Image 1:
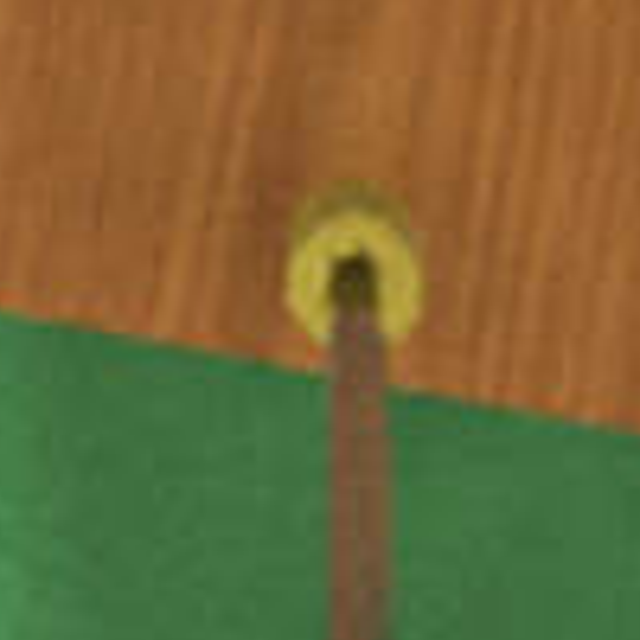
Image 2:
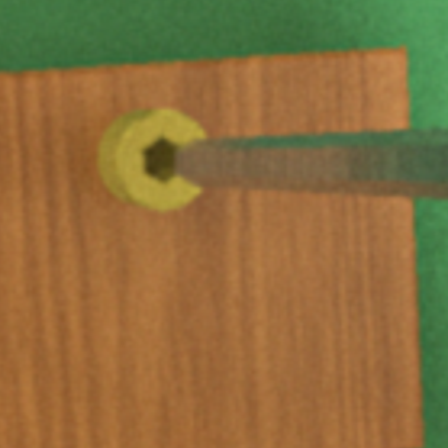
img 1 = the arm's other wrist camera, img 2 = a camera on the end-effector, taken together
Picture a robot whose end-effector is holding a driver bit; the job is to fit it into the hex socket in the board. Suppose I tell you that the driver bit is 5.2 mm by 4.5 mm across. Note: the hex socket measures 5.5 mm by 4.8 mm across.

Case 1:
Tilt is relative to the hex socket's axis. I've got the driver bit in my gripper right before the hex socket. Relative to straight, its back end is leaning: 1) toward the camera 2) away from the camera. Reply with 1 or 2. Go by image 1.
2
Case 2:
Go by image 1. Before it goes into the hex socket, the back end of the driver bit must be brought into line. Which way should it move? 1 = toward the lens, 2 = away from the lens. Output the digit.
1
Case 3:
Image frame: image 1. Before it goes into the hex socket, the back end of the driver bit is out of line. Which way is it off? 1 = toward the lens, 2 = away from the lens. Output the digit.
2
